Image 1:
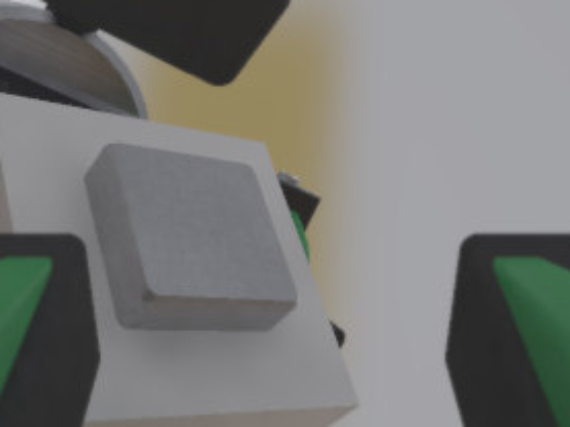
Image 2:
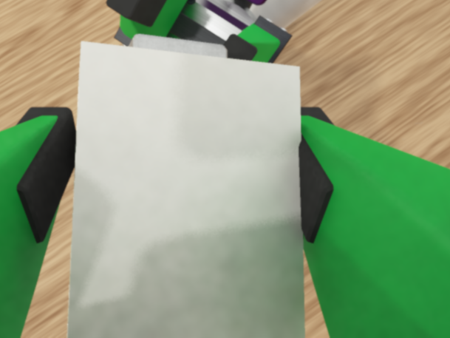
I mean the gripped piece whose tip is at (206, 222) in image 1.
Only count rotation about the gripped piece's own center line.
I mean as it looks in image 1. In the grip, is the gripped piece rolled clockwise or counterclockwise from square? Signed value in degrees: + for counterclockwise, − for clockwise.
18
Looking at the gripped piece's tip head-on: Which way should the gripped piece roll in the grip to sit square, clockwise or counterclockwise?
clockwise
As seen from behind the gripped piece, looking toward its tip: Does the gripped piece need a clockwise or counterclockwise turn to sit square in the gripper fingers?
counterclockwise
